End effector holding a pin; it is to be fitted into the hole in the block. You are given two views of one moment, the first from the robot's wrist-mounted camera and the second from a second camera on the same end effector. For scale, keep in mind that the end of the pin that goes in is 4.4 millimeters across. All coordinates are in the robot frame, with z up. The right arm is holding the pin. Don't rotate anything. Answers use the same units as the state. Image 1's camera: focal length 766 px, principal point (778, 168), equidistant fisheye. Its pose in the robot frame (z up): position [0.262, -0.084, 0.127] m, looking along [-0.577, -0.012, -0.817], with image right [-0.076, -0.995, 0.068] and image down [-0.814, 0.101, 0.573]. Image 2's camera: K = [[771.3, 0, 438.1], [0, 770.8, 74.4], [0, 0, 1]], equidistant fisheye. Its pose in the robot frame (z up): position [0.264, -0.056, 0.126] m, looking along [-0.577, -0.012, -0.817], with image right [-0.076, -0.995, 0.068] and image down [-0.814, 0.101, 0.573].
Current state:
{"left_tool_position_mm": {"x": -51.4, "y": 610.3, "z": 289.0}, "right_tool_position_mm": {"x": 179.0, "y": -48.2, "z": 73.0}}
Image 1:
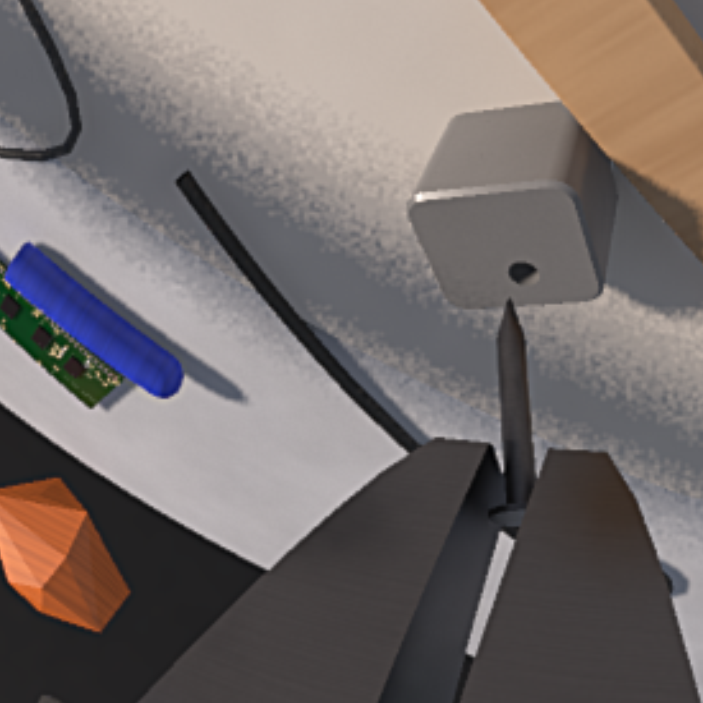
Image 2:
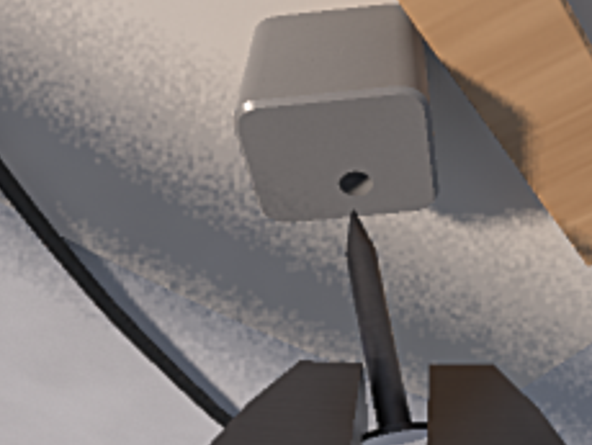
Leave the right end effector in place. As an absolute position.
{"x": 179.0, "y": -48.2, "z": 73.0}
